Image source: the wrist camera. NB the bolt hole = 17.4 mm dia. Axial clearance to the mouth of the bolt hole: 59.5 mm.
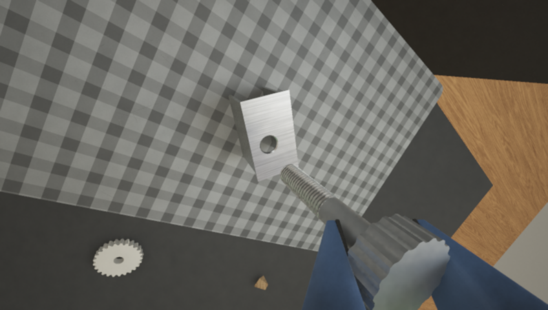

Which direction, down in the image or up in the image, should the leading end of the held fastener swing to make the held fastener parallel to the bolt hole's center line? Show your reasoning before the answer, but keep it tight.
Leading end at [289, 173]
50 mm back along its center line: [328, 208]
If it were straight, that would be at [328, 212]
The difference has a component of 3.8 px up in the image
At about 1.47 px/mm, that's 3.8 / 1.47 = 2.6 mm
Its tail end leans asin(2.6 / 50) = 3° that way, so its leading end points down in the image
Answer: up

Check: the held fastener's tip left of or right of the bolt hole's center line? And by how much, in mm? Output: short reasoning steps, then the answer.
Leading end at [289, 173], bolt hole at [269, 144]
Gap along the axis ≈ 59.5 mm
Pushed straight in, it lands at [261, 146]
Its miss has a component of 7.4 px left
Scale that way ≈ 0.98 px/mm
Offset = 7.4 / 0.98 = 7.6 mm
Answer: left, 7.6 mm

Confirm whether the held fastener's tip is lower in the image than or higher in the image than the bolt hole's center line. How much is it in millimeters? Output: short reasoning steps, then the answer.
Leading end at [289, 173], bolt hole at [269, 144]
Gap along the axis ≈ 59.5 mm
Pushed straight in, it lands at [261, 146]
Its miss has a component of 0.9 px down in the image
Scale that way ≈ 0.96 px/mm
Offset = 0.9 / 0.96 = 0.9 mm
Answer: lower, 0.9 mm

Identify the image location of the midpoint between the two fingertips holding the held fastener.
[371, 228]

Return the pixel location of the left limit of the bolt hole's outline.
[260, 145]

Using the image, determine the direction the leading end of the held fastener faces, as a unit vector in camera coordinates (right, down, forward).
[-0.38, -0.32, 0.87]

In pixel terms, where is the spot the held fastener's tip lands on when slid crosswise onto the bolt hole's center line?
[298, 170]
